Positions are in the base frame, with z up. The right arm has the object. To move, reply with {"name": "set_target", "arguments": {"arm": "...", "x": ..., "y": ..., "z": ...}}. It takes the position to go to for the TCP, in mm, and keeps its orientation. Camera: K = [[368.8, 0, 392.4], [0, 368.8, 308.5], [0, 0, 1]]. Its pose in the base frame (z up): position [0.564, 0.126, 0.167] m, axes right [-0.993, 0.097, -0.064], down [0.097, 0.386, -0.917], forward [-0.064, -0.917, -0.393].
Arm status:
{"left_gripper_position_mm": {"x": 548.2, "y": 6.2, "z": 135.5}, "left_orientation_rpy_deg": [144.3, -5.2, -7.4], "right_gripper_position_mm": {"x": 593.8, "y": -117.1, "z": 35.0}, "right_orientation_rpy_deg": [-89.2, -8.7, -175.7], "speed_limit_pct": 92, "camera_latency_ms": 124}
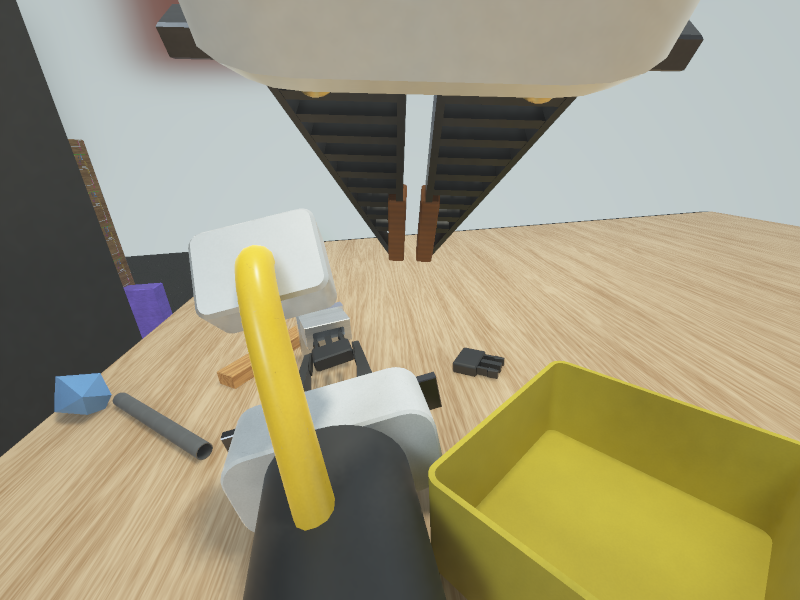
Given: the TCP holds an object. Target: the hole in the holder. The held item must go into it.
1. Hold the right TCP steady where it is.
{"name": "set_target", "arguments": {"arm": "right", "x": 593.8, "y": -117.1, "z": 35.0}}
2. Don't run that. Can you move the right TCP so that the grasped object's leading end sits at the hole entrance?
{"name": "set_target", "arguments": {"arm": "right", "x": 593.2, "y": -121.8, "z": 37.0}}
